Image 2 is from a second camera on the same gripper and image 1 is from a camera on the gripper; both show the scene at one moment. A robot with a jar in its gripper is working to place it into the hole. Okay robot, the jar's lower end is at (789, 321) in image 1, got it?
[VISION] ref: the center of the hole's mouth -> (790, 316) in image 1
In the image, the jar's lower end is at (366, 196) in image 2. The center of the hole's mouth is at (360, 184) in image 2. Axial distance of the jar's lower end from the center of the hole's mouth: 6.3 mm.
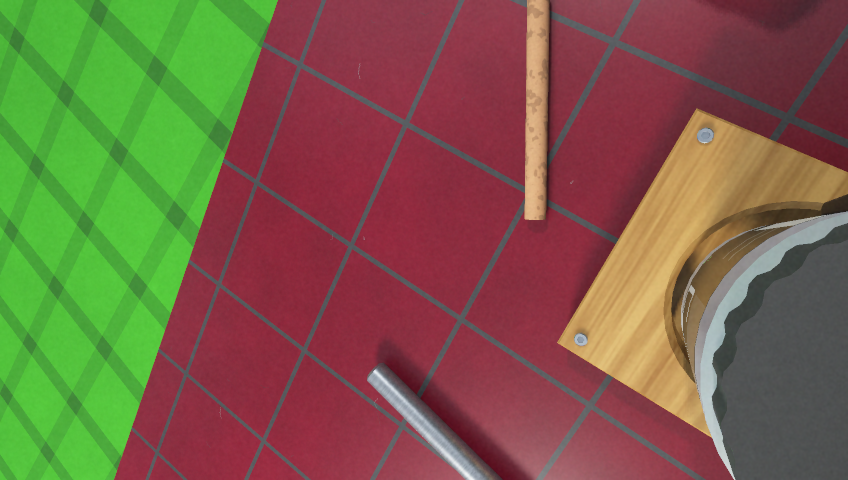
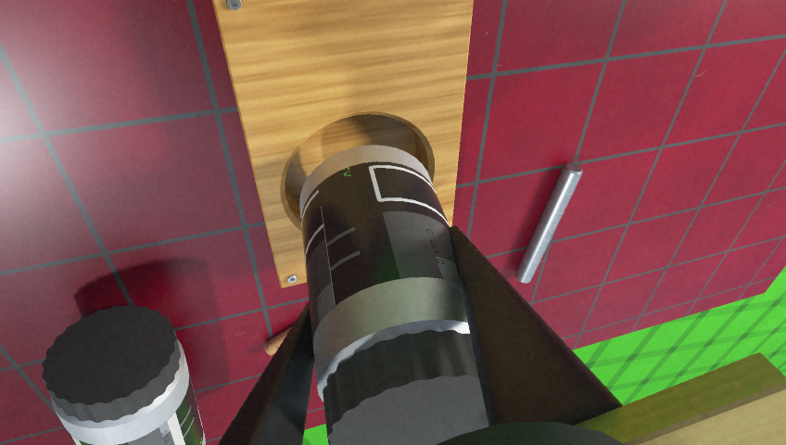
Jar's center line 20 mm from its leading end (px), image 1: (809, 333)

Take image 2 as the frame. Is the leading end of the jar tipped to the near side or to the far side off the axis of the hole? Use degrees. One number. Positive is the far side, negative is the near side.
-0.9
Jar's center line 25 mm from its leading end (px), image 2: (377, 244)
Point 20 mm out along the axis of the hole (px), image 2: (375, 216)
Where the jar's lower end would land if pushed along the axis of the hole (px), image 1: (784, 314)
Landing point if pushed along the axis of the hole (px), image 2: (361, 187)

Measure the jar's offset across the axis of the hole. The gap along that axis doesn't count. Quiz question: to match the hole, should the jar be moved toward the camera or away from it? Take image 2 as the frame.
Toward it

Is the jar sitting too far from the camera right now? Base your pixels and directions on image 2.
Yes
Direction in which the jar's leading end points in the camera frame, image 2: [-0.20, -0.69, 0.70]

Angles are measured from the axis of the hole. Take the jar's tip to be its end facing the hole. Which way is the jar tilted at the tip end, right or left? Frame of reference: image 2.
Right

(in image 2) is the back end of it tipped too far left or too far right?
left
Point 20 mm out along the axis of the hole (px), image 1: (808, 338)

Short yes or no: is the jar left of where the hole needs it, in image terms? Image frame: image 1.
Yes

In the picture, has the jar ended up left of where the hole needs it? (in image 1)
Yes
